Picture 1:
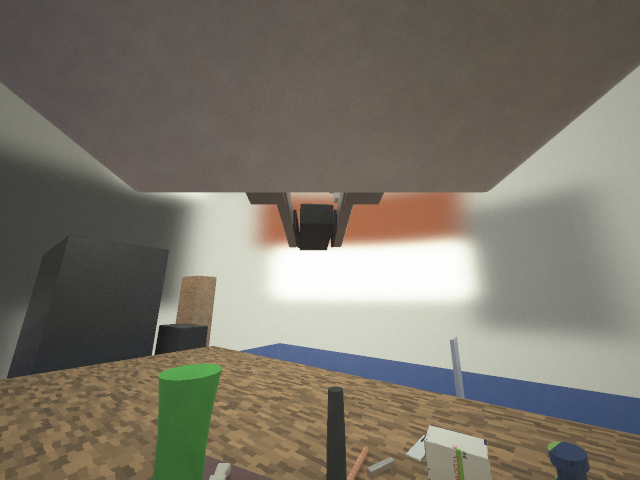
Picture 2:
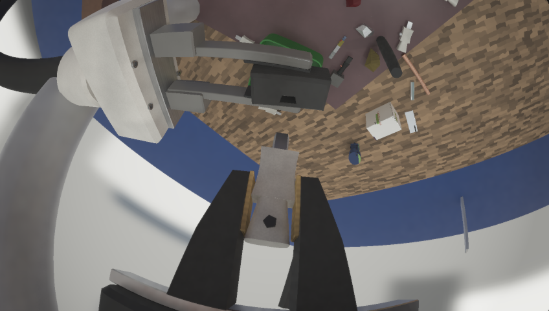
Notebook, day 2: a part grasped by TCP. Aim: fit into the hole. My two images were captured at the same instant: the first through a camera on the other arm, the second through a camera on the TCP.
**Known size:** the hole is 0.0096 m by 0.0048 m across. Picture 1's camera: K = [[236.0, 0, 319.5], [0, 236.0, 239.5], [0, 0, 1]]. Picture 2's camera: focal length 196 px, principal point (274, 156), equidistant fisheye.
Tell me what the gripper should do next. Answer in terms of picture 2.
Swing the part's rear end 2° to the right, pivoting on its tip. Roll it 3° anticlockwise, as seen from its rear end. Shift the part 2 mm to the right and 13 mm toward the viewer. Then slide it straight in.
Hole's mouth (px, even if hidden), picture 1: (320, 218)
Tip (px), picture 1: (336, 200)
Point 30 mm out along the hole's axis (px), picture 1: (319, 186)
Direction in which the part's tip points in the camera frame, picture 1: [0.02, 0.92, -0.40]
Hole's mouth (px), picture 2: (288, 99)
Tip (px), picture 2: (282, 135)
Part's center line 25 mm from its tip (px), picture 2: (276, 174)
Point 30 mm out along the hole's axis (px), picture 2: (285, 140)
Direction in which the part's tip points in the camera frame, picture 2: [0.13, -0.80, 0.58]
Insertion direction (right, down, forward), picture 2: [0.09, -0.81, 0.58]
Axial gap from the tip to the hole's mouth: 16 mm
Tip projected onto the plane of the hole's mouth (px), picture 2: (283, 116)
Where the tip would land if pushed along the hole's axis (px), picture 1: (337, 218)
